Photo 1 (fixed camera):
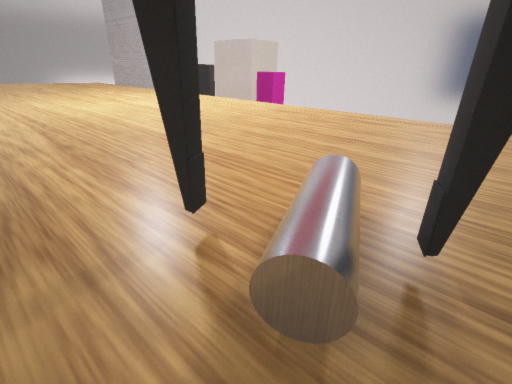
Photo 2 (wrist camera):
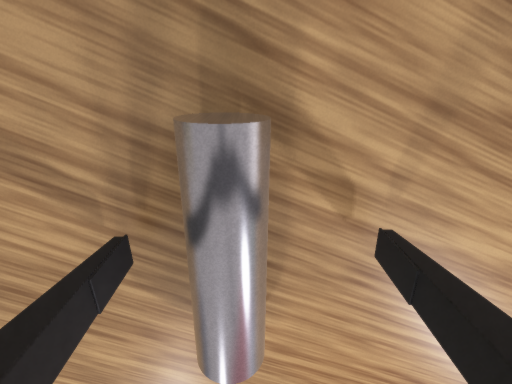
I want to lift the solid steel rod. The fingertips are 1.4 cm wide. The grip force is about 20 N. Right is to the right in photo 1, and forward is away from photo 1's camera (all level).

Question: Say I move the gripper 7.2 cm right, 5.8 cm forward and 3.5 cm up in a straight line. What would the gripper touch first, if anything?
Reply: Nothing
